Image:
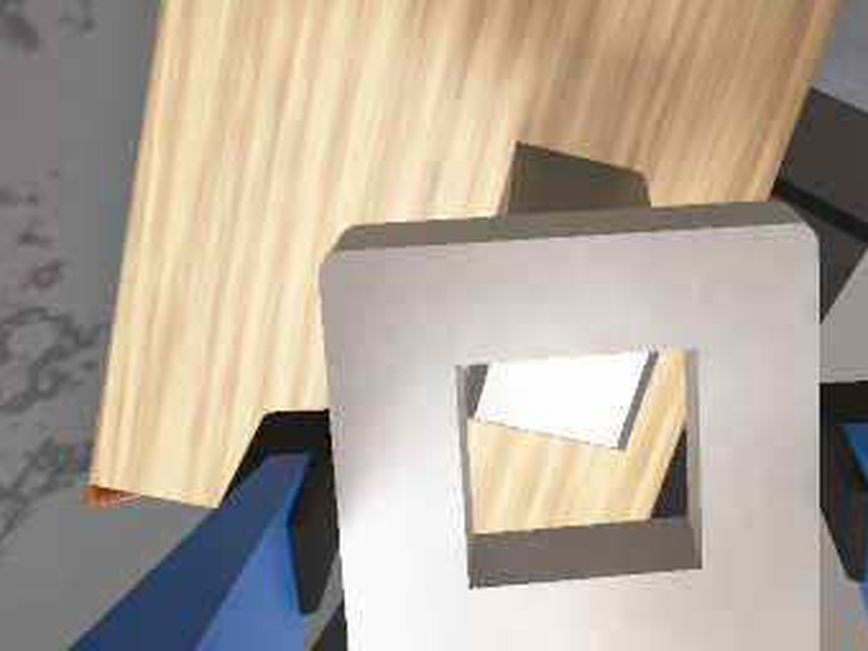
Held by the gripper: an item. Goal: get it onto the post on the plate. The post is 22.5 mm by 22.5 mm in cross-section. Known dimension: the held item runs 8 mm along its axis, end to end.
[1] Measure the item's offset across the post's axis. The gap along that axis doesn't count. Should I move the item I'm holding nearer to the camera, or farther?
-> I should move it farther.
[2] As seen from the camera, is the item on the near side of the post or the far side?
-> near
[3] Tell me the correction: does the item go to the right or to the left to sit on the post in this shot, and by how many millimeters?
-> To the left, 1.3 millimeters
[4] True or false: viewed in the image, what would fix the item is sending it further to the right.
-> False
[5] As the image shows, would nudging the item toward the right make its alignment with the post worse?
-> Yes
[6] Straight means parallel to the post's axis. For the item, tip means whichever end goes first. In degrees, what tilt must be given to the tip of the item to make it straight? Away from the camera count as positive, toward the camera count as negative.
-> -9°
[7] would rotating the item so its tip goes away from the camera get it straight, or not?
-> no
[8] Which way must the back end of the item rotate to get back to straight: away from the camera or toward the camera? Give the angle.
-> Away from the camera, 9°
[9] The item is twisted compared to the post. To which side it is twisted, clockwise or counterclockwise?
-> Counterclockwise
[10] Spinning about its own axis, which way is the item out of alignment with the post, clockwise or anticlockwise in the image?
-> It's out anticlockwise.
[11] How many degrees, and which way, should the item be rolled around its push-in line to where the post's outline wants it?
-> 18° clockwise.
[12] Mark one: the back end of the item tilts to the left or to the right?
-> right
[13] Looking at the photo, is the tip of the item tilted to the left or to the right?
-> To the left.
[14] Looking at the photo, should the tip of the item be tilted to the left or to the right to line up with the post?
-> To the right.
